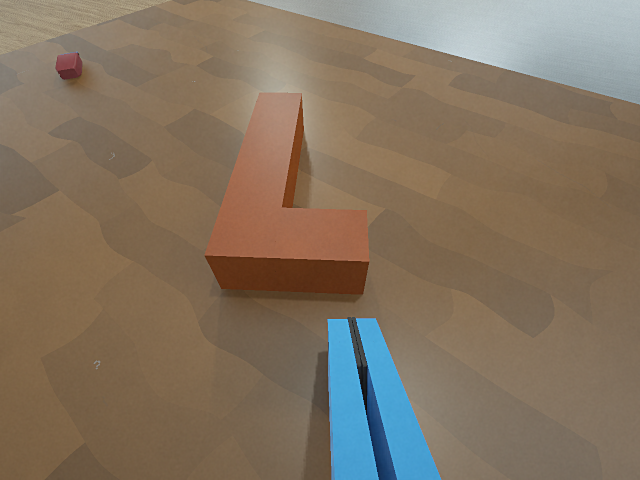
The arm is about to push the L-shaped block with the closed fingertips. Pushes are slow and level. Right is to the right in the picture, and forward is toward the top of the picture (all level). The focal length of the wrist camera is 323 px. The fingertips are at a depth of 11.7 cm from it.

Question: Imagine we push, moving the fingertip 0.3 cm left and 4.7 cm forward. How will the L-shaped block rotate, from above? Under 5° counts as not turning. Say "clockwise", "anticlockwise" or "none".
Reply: anticlockwise
